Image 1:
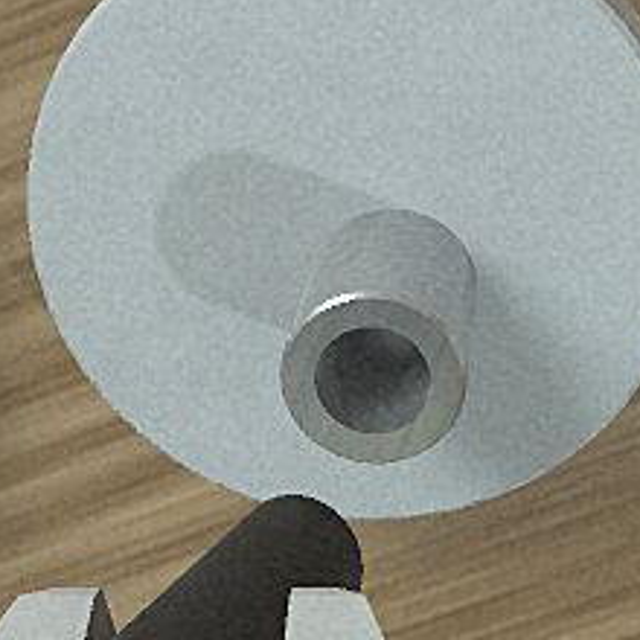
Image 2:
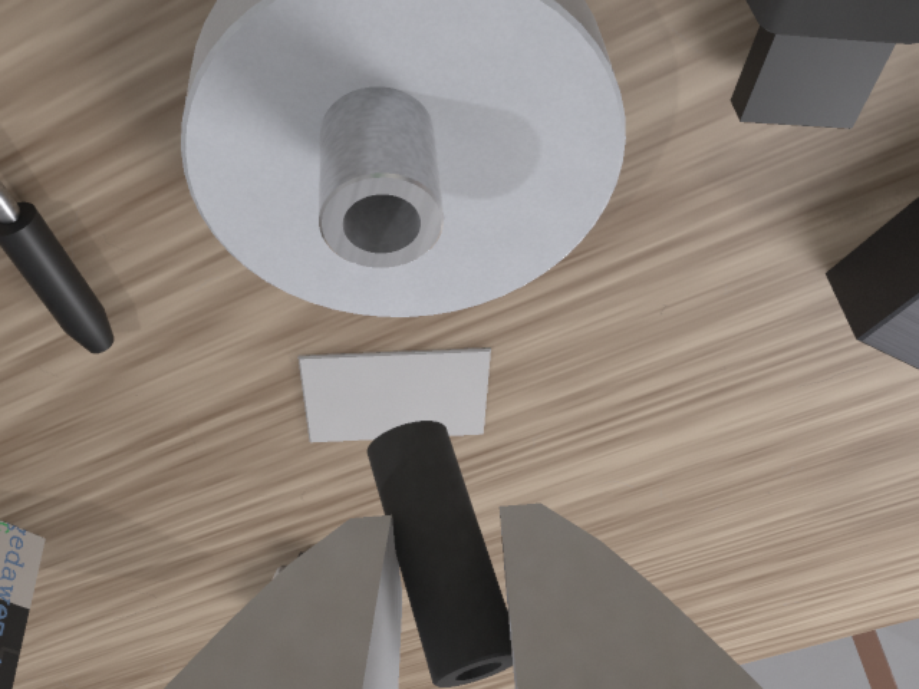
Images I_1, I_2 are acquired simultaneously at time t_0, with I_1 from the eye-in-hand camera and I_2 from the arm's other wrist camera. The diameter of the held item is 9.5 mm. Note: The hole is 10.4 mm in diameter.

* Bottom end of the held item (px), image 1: (297, 563)
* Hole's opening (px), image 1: (372, 380)
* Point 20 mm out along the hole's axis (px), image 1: (343, 505)
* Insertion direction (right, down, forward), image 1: [0.04, -0.22, 0.97]
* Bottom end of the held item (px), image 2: (407, 441)
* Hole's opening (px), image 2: (381, 224)
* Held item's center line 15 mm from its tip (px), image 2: (445, 564)
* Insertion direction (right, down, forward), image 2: [-0.08, -0.75, 0.66]
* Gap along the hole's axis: 33.2 mm
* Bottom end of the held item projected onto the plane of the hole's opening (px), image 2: (395, 243)
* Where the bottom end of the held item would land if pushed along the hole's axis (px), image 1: (356, 342)
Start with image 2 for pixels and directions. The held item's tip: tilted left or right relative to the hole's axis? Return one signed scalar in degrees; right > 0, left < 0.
-13
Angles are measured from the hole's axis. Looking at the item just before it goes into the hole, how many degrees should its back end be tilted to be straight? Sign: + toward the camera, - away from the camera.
+11°
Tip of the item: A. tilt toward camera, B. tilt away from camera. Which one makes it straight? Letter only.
B
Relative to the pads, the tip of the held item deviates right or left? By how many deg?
14° left
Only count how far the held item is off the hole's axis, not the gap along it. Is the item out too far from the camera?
Yes
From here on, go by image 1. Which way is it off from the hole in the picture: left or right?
Left
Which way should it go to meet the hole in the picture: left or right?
Right
